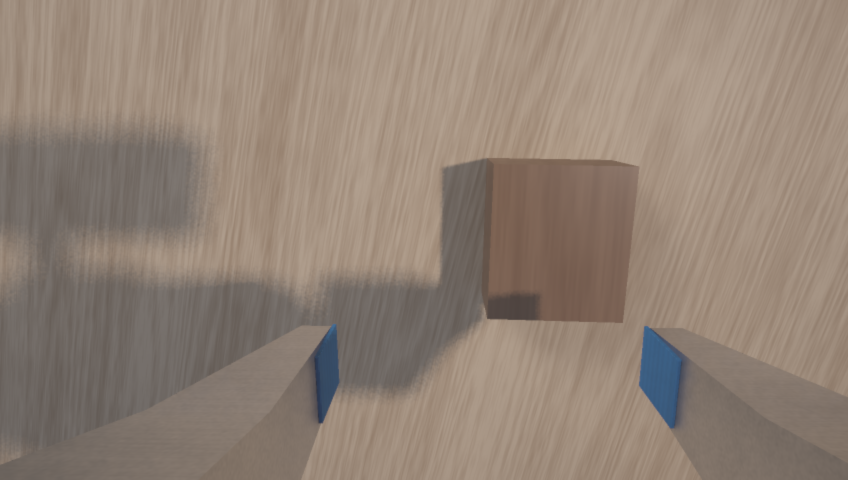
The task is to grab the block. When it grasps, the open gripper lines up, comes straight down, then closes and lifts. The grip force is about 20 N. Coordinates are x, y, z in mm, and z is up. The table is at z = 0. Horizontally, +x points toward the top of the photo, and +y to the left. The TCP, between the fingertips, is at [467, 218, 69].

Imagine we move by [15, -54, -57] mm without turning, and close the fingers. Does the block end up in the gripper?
No.

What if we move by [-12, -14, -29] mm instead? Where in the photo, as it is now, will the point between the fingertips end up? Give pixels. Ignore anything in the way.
[526, 351]

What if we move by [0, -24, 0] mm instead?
[591, 356]

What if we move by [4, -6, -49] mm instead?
[495, 277]

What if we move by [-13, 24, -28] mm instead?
[400, 352]
